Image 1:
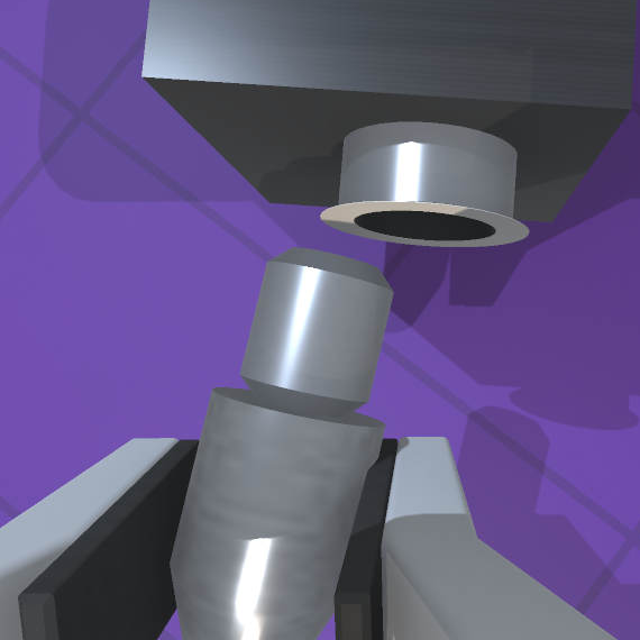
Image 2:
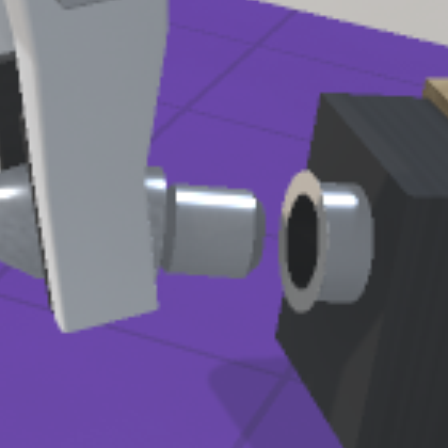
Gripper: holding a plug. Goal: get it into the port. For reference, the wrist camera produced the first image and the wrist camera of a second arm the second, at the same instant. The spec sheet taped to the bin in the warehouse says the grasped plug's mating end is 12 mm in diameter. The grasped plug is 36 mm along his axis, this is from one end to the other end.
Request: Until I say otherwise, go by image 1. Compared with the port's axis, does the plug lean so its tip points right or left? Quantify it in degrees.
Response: right, 8°
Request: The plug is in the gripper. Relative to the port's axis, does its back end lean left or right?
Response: left
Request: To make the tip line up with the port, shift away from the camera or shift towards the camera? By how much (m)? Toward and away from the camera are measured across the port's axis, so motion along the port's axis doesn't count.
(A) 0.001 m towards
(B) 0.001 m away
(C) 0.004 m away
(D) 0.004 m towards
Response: D
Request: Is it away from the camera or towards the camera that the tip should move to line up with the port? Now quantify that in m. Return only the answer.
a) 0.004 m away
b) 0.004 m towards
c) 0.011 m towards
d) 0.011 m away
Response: b
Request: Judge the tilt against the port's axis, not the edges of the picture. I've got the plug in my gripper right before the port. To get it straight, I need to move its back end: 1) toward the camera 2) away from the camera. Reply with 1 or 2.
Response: 1
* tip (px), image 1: (335, 259)
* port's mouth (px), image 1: (425, 226)
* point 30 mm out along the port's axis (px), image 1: (399, 570)
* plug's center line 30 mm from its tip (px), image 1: (260, 579)
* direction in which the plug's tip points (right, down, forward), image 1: [0.22, -0.97, 0.06]
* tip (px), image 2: (259, 235)
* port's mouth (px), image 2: (302, 241)
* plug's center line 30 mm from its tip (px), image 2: (36, 217)
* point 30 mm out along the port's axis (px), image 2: (79, 235)
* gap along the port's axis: 0.003 m
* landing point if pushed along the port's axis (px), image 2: (280, 235)
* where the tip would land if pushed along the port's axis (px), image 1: (338, 227)
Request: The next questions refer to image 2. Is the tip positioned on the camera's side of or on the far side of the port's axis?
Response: far side
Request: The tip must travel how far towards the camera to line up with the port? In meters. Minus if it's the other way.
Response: 0.009
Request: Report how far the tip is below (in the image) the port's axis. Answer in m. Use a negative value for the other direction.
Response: -0.001
